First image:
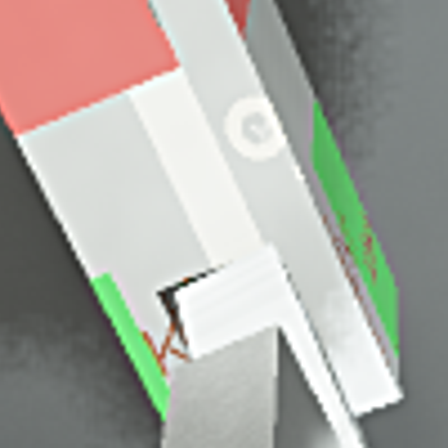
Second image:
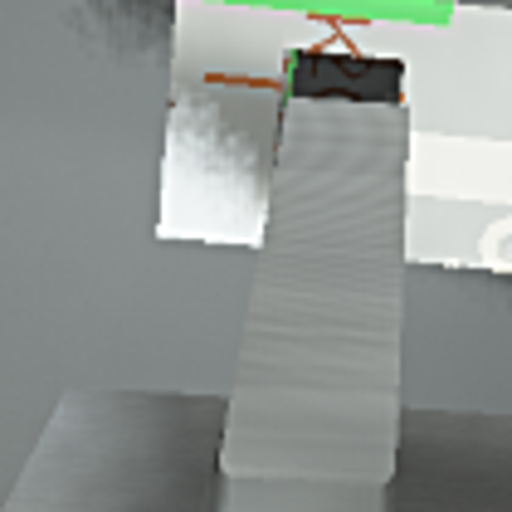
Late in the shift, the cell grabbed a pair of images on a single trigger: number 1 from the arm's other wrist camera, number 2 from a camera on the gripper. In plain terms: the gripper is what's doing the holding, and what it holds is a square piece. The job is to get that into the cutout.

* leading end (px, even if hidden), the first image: x=246, y=311
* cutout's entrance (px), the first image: x=226, y=318
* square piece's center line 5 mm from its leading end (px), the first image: x=251, y=325
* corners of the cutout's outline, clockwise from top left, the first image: x=155, y=291, x=253, y=253, x=296, y=344, x=200, y=380
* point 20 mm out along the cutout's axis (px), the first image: x=215, y=395
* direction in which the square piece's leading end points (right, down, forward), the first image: [-0.15, -0.45, 0.88]
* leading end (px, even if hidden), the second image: x=347, y=154
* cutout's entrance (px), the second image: x=338, y=113
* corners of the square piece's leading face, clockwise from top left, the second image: x=295, y=101, x=403, y=108, x=397, y=205, x=291, y=198
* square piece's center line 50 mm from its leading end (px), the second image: x=318, y=410
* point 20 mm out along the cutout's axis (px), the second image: x=326, y=157
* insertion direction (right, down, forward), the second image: [0.00, -0.24, 0.97]
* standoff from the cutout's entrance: 3.5 mm
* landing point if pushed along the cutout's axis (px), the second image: x=348, y=146
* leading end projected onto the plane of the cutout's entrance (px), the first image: x=248, y=298
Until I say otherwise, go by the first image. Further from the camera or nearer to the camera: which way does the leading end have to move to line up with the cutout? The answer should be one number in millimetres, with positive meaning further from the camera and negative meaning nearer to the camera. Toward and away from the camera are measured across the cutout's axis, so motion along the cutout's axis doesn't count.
+2.9
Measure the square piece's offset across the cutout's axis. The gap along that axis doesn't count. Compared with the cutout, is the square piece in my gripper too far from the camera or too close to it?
It's too close to the camera.
